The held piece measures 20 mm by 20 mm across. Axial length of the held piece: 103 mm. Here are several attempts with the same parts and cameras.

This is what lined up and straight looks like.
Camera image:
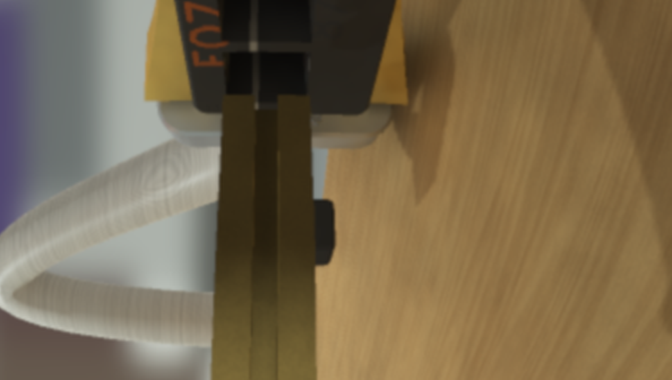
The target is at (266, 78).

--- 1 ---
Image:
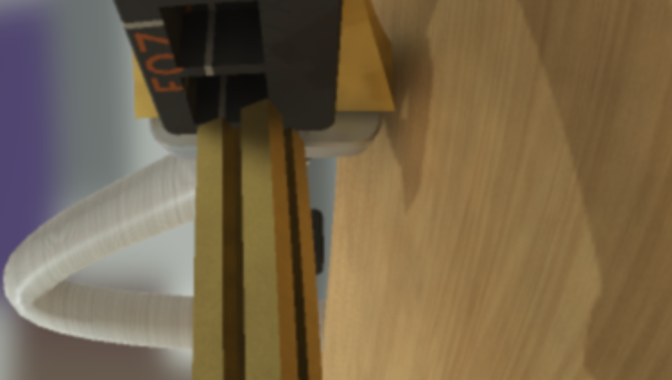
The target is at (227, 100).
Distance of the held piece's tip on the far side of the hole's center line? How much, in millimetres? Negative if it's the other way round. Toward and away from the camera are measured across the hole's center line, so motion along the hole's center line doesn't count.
1.4
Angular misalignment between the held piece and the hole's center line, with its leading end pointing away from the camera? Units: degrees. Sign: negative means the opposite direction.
5
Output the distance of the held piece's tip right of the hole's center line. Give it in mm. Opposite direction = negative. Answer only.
6.7
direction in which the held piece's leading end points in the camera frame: [-0.02, -0.92, 0.40]
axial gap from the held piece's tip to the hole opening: 9.6 mm

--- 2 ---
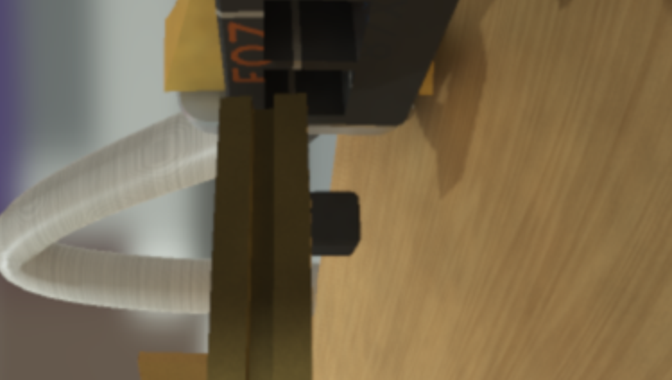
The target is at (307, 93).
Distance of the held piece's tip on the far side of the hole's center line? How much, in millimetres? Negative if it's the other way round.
0.7
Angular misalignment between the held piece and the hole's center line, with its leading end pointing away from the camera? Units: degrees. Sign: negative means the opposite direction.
5
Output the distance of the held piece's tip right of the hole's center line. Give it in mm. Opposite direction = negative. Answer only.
-10.1
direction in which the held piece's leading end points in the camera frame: [0.02, -0.95, 0.31]
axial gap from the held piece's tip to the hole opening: 6.9 mm

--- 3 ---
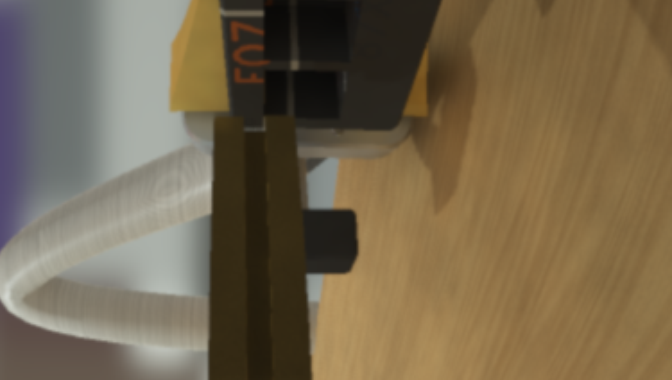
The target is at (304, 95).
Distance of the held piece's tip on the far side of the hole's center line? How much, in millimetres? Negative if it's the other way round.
4.4
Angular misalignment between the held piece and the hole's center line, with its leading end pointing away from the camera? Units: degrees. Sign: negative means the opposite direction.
8
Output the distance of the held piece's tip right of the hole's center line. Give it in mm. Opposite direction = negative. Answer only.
-13.1
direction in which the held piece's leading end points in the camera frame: [-0.01, -0.90, 0.44]
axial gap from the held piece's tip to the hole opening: 11.9 mm

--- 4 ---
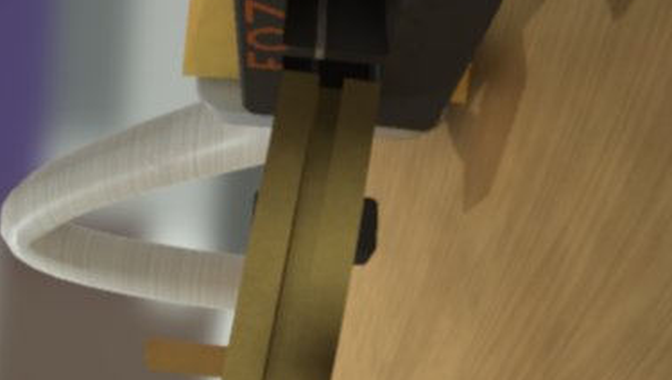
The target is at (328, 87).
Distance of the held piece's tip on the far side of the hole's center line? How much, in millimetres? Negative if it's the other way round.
-2.1
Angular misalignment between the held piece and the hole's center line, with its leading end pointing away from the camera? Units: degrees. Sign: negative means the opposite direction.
-6
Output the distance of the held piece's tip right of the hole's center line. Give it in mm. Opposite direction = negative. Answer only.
0.8
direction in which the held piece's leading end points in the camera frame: [0.20, -0.98, 0.10]
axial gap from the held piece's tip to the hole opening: 4.1 mm

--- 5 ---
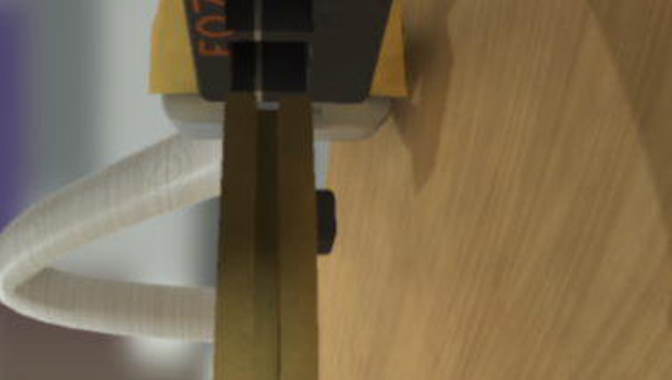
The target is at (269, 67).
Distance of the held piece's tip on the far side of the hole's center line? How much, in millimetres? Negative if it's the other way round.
-2.3
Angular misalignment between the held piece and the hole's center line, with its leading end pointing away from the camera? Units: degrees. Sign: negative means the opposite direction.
0
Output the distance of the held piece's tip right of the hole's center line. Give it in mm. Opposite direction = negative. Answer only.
-0.9
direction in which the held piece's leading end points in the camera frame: [0.02, -0.95, 0.31]
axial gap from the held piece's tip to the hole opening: 18.7 mm

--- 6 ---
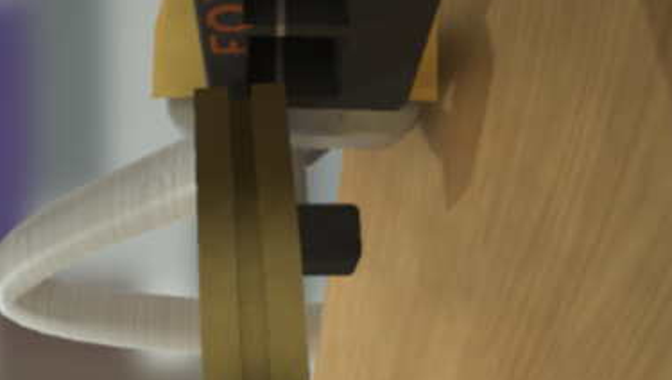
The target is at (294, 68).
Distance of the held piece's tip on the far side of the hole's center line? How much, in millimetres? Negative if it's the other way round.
10.2
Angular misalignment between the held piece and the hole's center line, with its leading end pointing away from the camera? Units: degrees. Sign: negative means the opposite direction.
-5
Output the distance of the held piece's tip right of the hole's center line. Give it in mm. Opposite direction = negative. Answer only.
-12.3
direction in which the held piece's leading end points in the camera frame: [-0.05, -0.97, 0.23]
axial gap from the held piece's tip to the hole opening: 4.0 mm

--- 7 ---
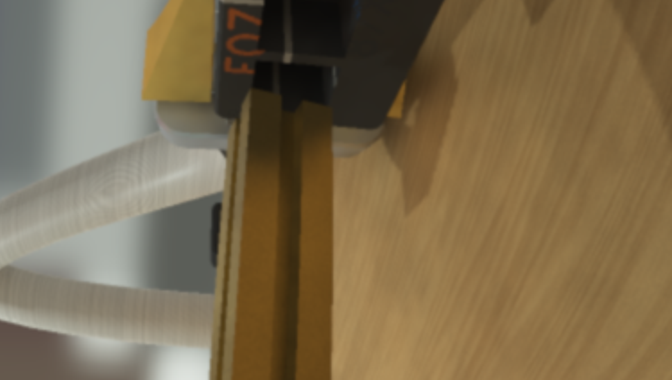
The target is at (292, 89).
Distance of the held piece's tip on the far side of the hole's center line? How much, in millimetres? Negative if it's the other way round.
-3.3
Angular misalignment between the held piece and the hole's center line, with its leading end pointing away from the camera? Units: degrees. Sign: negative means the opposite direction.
0
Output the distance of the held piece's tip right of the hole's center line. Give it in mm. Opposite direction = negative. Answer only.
-3.8
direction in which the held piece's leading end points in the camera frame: [0.06, -0.95, 0.31]
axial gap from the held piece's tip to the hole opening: 12.3 mm
